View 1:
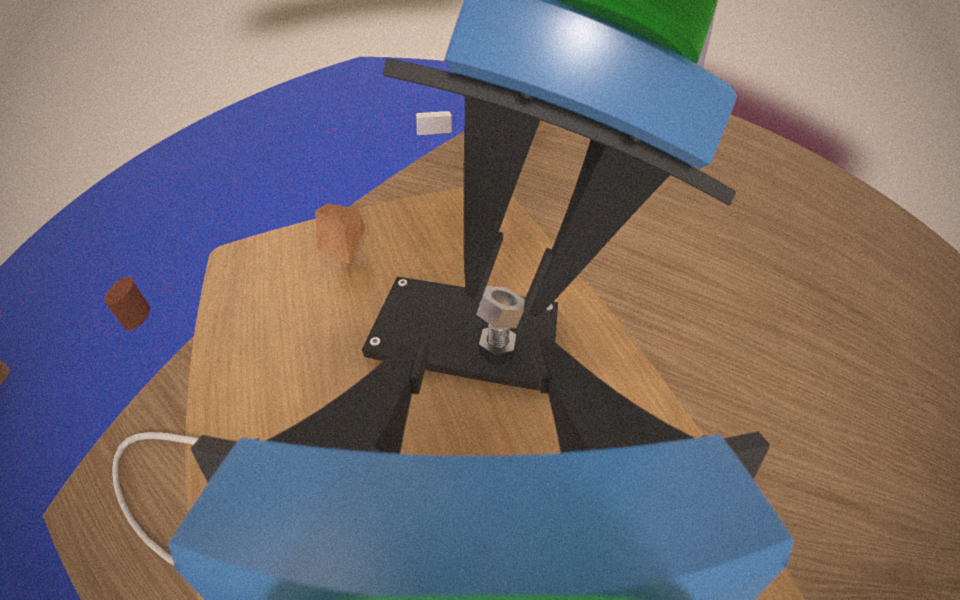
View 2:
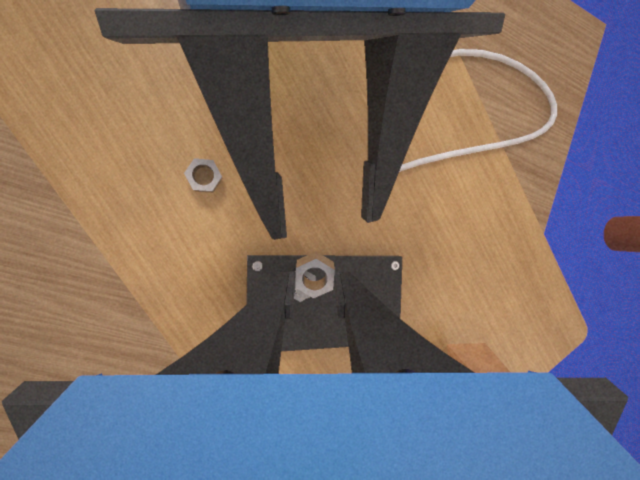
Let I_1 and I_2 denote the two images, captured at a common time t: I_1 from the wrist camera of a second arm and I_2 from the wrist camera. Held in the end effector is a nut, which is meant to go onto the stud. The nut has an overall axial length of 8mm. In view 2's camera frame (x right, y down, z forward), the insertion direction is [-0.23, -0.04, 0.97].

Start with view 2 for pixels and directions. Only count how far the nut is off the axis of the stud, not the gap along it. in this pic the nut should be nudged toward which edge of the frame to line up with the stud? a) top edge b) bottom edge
b
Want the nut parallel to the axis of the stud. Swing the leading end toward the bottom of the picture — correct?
Yes
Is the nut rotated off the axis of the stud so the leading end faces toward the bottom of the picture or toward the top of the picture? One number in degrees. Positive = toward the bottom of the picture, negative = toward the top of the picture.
-18
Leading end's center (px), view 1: [497, 315]
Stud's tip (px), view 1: [499, 322]
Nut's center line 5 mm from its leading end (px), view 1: [501, 305]
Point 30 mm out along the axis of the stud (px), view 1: [505, 271]
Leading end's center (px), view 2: [314, 270]
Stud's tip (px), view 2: [305, 289]
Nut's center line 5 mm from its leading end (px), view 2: [314, 275]
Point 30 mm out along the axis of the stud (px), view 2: [320, 303]
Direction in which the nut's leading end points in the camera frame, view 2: [0.00, -0.34, 0.94]
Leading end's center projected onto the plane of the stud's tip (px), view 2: [306, 265]
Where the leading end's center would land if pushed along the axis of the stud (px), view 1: [494, 342]
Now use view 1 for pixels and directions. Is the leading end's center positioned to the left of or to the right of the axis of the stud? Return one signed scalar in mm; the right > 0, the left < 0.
-1.4
